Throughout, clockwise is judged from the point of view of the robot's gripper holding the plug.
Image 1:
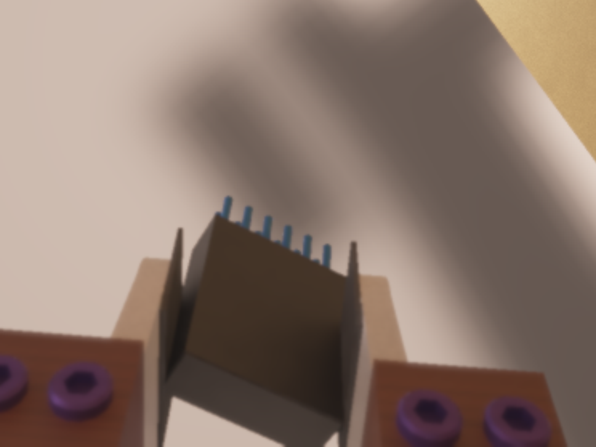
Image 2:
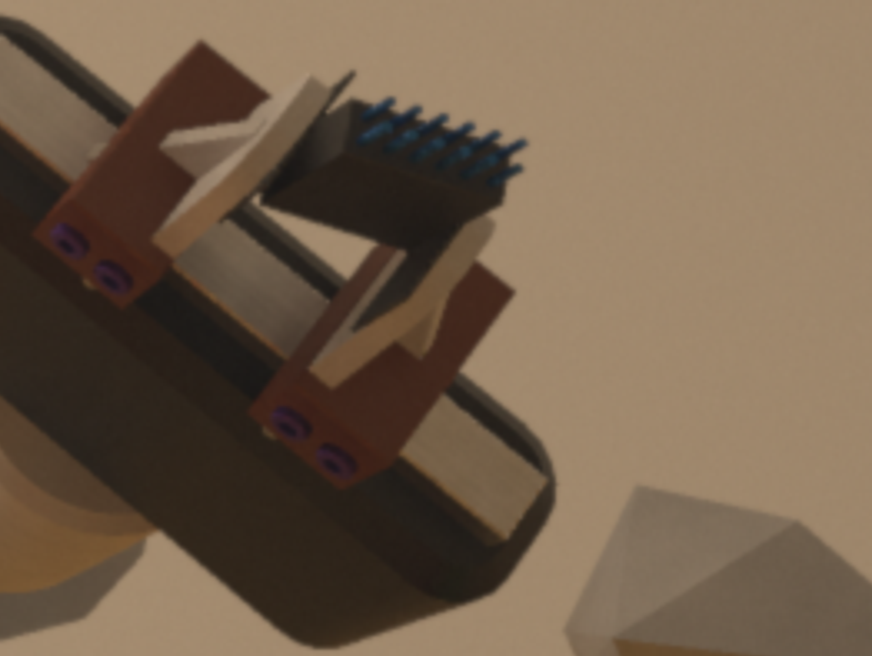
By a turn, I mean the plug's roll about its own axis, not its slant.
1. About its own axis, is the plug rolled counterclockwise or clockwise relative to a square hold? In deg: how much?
25° clockwise

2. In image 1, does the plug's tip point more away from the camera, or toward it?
away
